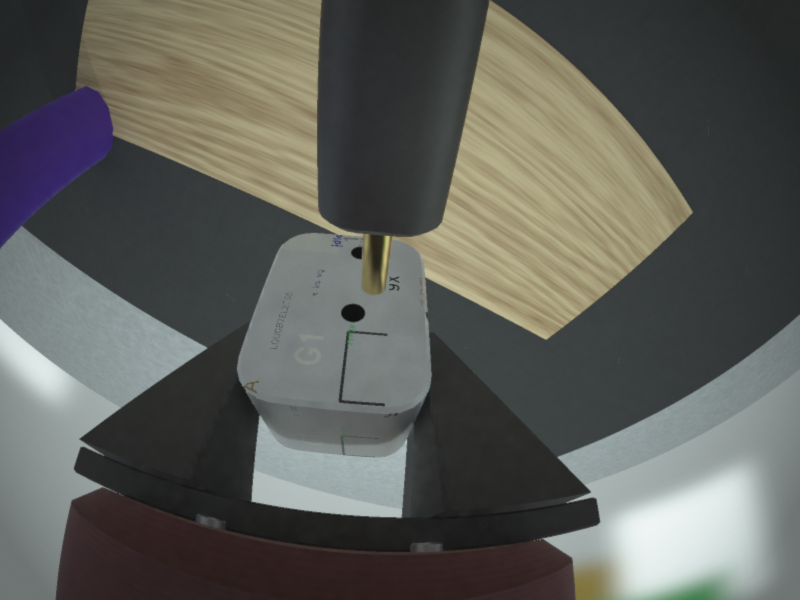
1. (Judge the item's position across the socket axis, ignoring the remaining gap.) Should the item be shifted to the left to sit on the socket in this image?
Yes
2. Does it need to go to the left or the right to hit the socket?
left
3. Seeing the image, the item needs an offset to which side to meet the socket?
The left
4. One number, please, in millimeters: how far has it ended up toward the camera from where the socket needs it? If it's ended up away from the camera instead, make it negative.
+3 mm
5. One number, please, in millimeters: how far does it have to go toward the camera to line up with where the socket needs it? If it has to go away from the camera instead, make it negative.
-3 mm
